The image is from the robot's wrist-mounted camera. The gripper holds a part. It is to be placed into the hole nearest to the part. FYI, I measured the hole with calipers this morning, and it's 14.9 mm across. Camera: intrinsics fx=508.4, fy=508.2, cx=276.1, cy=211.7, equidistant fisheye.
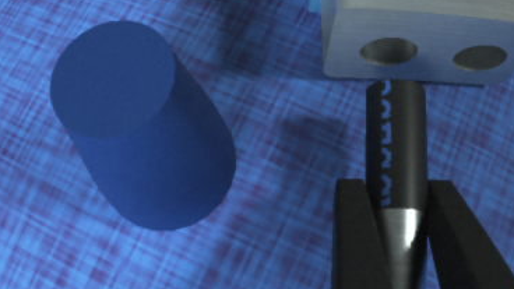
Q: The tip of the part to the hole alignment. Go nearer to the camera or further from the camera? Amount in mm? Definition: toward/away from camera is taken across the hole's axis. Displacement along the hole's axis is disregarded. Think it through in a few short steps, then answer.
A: Tip at (395, 90), hole at (388, 52)
Gap along the axis ≈ 12.4 mm
Pushed straight in, it lands at (391, 45)
Its miss has a component of 6.7 px nearer to the camera
Scale that way ≈ 1.92 px/mm
Offset = 6.7 / 1.92 = 3.5 mm
=> 3.5 mm further
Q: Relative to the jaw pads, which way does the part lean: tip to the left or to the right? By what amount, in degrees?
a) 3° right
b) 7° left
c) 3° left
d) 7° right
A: a
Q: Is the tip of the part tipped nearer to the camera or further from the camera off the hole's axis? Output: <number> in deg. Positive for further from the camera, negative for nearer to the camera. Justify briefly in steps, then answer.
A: If it were straight, the part would be seen about 66° from end-on
It's seen about 67° from end-on
Its tail end leans 67 - 66 = 1° further from the camera, so its tip points nearer to the camera
=> -1
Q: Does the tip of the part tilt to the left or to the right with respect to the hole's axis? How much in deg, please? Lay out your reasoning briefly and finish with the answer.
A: Tip at (395, 90)
30 mm back along its center line: (396, 215)
If it were straight, that would be at (404, 214)
The difference has a component of 8.1 px to the left
At about 4.46 px/mm, that's 8.1 / 4.46 = 1.8 mm
Its tail end leans asin(1.8 / 30) = 3° that way, so its tip points to the right
=> 3° right
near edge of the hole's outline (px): (387, 37)
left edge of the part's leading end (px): (365, 90)
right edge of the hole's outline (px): (417, 50)
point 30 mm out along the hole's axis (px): (397, 165)
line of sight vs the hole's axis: 61°
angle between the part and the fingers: 38°
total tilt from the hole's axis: 4°
